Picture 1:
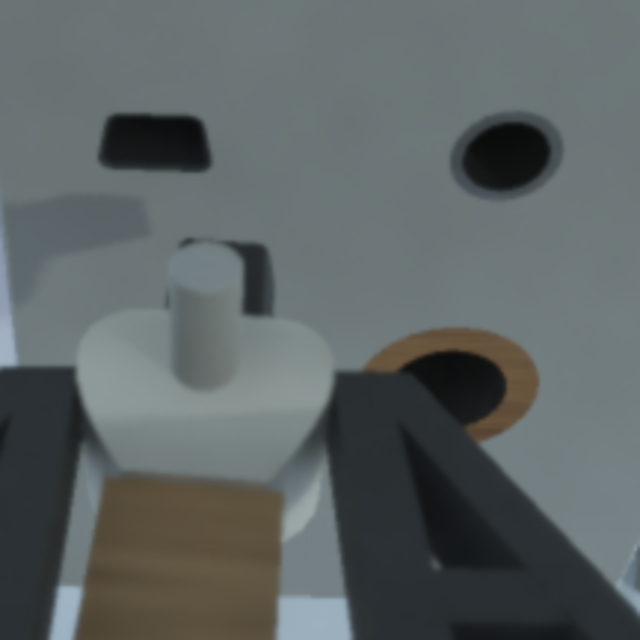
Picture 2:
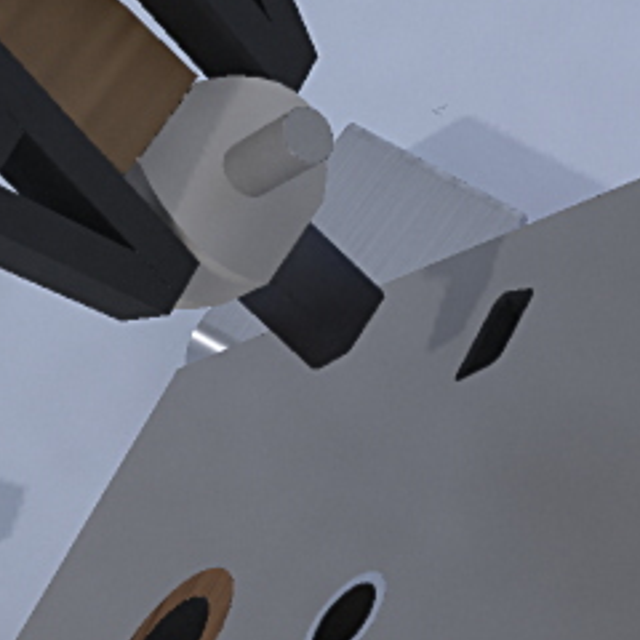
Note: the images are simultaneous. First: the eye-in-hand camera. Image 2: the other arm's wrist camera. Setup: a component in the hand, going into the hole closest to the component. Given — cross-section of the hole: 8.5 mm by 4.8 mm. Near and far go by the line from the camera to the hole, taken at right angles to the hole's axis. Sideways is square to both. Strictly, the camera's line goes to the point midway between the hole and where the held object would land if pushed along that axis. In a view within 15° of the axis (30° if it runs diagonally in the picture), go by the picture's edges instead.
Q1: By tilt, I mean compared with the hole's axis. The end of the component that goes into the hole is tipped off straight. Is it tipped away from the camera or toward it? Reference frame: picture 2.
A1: toward

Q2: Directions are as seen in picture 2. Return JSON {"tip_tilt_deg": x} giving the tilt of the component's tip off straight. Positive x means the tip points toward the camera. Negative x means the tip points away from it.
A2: {"tip_tilt_deg": 2}

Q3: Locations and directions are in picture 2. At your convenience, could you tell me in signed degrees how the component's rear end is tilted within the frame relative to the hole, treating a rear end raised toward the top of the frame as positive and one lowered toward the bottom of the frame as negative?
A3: +3°

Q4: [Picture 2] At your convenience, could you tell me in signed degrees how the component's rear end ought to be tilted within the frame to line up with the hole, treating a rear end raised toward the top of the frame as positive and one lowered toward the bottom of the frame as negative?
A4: -3°

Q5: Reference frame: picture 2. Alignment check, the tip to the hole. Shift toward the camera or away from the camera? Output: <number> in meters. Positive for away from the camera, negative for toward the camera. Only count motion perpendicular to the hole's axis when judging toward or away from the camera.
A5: -0.0005

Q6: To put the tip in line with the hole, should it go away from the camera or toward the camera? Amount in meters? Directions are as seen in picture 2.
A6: Toward, 0.0005 m

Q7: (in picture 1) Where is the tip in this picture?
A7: [223, 262]

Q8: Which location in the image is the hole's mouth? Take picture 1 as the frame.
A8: [155, 143]

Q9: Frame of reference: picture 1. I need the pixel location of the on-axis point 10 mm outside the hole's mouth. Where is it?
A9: [147, 223]

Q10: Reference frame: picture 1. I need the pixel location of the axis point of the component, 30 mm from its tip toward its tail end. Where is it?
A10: [181, 612]

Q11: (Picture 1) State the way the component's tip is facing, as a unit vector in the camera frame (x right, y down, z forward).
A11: [0.10, -0.66, 0.74]

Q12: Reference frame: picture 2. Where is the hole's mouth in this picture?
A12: [496, 331]

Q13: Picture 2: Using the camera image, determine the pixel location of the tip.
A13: [352, 329]

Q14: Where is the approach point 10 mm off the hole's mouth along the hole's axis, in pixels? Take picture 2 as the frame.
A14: [407, 254]

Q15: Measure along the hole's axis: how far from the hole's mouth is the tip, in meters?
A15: 0.0091 m

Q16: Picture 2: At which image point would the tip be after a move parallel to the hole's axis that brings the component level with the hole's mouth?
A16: [434, 398]

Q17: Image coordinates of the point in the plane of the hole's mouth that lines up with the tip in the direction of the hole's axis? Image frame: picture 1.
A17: [225, 188]
